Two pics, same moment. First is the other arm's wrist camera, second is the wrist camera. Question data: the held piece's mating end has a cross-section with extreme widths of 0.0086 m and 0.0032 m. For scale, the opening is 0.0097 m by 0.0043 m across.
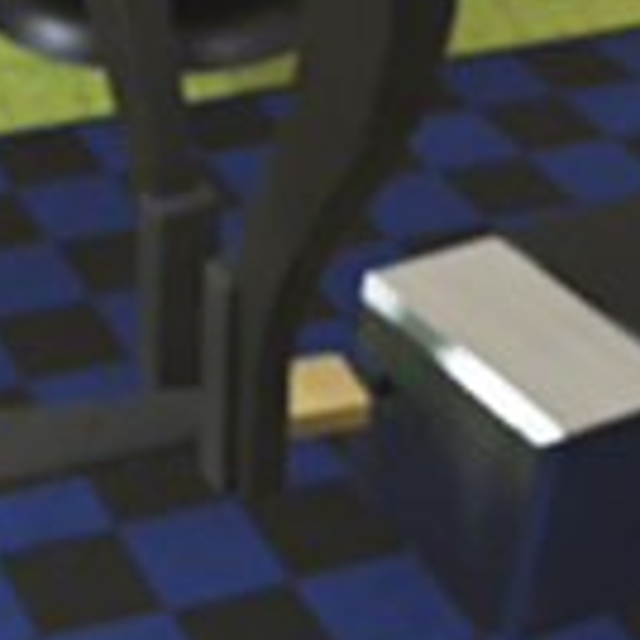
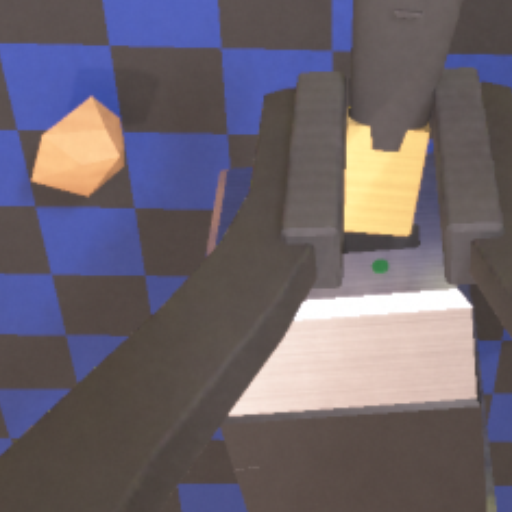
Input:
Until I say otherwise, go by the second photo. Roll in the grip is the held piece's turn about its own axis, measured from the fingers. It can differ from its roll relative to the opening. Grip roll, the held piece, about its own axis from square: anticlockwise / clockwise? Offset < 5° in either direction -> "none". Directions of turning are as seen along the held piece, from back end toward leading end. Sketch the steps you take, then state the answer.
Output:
Across its leading end, its midline runs from [336, 221] to [407, 227]
Square in the fingers, that would run from [336, 221] to [407, 227]
So it's rolled about 0°
Final answer: none
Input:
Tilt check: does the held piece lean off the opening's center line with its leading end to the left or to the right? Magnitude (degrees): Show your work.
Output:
Leading end at [372, 224]
20 mm back along its center line: [395, 79]
If it were straight, that would be at [352, 82]
The difference has a component of 42.5 px to the right
At about 9.84 px/mm, that's 42.5 / 9.84 = 4.3 mm
Its back end leans asin(4.3 / 20) = 12° that way, so its leading end points to the left
Final answer: 12° left
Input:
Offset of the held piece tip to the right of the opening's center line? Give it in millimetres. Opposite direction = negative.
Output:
-0.7
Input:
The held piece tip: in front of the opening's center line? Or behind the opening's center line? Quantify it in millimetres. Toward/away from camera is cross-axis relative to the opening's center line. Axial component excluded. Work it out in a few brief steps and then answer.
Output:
The second photo: leading end at [372, 224], opening at [379, 238]
The first photo: leading end at [352, 389], opening at [402, 408]
Let g be the gap along the axis, d the offset away from the second photo's camera, and s the offset to the right in the second photo
s ≈ -0.7 mm
In the second photo it looks 1.7 mm out along the axis: 0.72 g + 0.7 d = 1.7
In the first photo it looks -3.5 mm across the axis (down is positive): 0.78 d - 0.62 s = -3.5
Solving: g = 7.3 mm, d = -5.0 mm
Final answer: 5.0 mm in front
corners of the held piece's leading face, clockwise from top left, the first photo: [338, 355], [369, 400], [366, 424], [336, 378]
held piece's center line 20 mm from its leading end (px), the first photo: [171, 420]
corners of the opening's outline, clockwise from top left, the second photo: [340, 229], [418, 223], [420, 247], [340, 253]
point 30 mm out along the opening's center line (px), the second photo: [352, 32]
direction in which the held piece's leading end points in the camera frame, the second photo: [-0.13, 0.79, 0.60]
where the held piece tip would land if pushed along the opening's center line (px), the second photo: [378, 268]
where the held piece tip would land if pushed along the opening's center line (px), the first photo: [409, 371]
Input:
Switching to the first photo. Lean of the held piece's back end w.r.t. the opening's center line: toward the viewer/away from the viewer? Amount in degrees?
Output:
10° away
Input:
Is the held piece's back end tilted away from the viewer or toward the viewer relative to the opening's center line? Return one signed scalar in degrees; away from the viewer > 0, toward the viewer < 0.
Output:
10
